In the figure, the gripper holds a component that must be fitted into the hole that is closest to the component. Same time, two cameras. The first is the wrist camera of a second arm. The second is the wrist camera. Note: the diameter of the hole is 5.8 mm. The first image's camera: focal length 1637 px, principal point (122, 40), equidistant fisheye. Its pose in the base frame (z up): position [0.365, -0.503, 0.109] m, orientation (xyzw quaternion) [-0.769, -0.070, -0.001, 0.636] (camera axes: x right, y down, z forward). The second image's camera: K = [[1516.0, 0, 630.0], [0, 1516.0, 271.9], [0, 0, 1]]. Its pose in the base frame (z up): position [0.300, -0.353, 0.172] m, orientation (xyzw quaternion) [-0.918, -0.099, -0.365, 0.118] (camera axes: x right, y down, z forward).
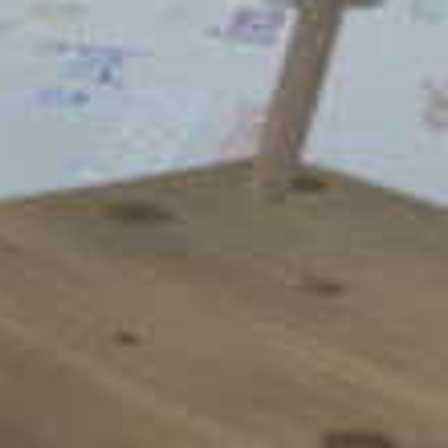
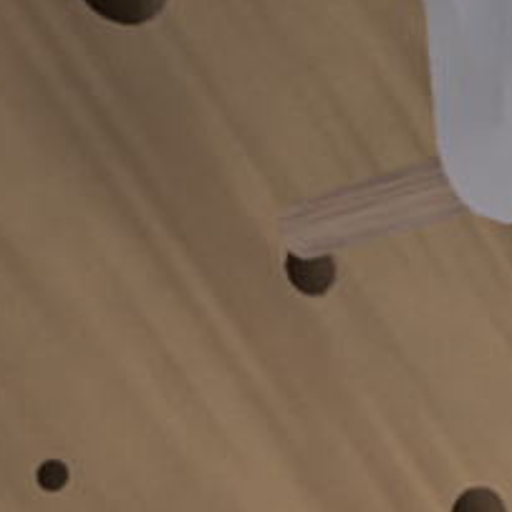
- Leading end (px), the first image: (266, 197)
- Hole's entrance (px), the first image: (322, 286)
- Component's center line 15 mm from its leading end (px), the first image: (301, 79)
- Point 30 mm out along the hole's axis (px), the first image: (352, 49)
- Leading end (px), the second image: (299, 230)
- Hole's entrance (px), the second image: (312, 267)
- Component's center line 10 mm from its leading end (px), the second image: (378, 207)
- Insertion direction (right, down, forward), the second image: [-0.69, 0.14, 0.71]
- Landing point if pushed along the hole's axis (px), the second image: (239, 248)
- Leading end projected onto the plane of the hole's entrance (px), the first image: (256, 280)
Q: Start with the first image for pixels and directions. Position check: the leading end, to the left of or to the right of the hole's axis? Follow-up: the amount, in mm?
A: 8.2 mm left
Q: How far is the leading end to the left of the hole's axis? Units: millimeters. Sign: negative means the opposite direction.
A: 8.2
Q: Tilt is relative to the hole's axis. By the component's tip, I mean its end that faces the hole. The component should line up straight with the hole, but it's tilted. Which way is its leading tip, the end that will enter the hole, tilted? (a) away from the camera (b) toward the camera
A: b
